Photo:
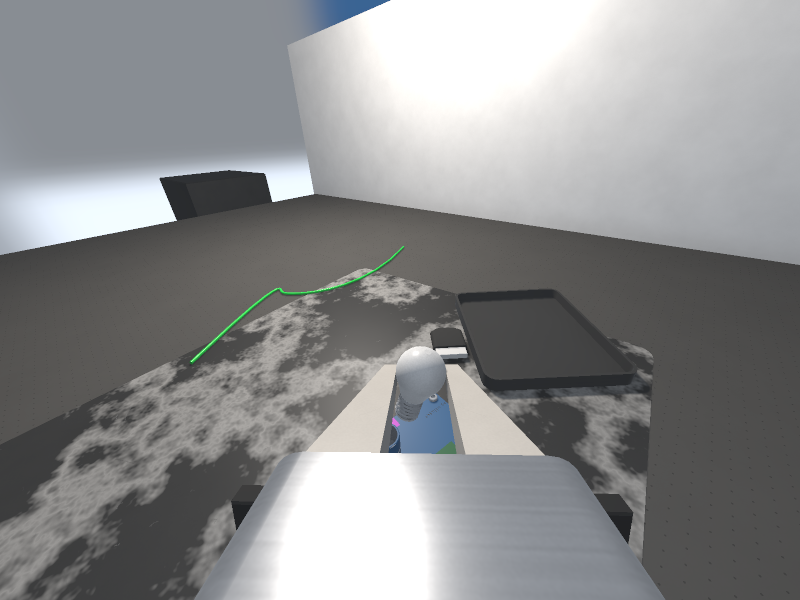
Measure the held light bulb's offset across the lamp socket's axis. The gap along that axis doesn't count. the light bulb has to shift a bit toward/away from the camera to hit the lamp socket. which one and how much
toward, 5 mm
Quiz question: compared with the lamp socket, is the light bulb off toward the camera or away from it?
Away from it
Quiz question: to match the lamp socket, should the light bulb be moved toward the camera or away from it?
Toward it
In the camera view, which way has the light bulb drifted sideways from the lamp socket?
To the right
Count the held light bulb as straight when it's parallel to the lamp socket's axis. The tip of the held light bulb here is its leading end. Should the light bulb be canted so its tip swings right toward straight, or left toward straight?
Right
